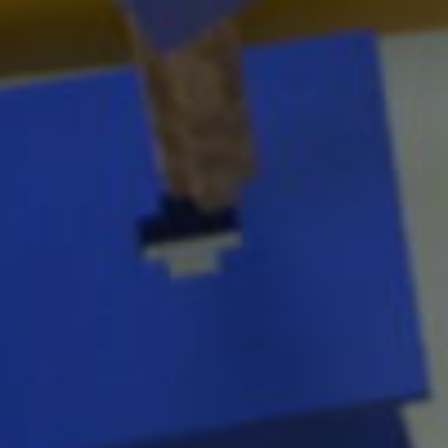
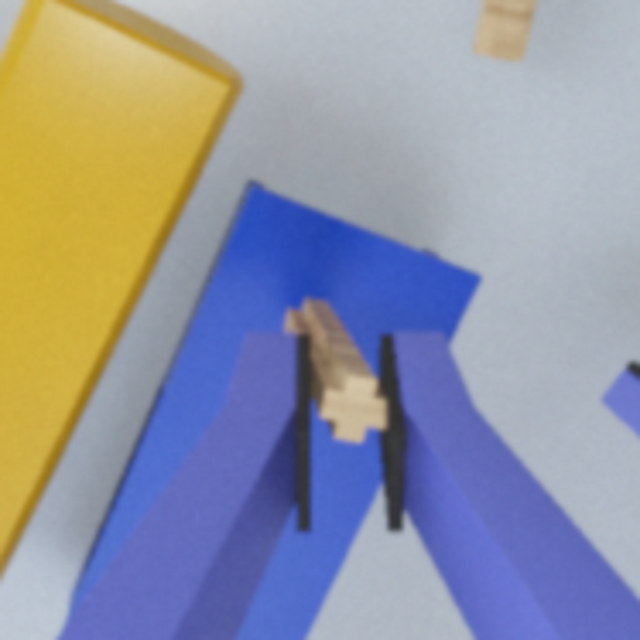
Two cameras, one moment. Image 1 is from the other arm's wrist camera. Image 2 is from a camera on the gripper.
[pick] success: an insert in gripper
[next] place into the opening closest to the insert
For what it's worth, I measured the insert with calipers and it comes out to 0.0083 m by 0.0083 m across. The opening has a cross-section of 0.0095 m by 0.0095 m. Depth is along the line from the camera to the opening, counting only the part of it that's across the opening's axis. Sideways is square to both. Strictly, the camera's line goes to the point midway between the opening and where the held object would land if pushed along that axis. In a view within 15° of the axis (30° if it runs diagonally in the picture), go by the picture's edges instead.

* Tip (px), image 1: (209, 172)
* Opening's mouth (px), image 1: (188, 231)
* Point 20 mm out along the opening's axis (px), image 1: (132, 100)
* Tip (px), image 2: (310, 324)
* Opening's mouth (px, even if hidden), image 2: (317, 339)
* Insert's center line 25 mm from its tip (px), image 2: (329, 360)
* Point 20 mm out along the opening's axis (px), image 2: (330, 383)
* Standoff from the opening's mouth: 4.3 mm
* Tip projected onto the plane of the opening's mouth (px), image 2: (308, 315)
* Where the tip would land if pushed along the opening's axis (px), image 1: (219, 199)
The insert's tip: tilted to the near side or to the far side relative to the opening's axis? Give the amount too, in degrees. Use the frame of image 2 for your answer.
7 degrees to the far side
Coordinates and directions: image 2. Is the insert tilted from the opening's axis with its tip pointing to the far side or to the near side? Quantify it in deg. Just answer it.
7 degrees to the far side
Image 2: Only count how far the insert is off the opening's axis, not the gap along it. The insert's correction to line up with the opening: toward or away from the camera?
Away
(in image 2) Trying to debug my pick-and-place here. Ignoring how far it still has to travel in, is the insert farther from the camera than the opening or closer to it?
Closer
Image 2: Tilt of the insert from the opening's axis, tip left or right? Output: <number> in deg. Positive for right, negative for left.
-3
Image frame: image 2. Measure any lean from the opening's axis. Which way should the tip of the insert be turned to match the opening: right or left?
Right
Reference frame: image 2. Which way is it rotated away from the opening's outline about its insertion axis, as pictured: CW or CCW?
CCW
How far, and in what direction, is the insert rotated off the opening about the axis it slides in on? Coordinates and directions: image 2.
10 degrees counterclockwise
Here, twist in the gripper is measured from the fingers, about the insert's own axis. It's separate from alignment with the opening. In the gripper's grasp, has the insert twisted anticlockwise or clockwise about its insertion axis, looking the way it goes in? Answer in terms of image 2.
Clockwise
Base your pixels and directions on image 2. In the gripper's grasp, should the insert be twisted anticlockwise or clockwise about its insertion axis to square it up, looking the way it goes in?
Anticlockwise
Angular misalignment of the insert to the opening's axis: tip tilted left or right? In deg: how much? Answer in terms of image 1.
7 degrees left
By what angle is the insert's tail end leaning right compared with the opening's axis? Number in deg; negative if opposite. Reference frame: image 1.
7
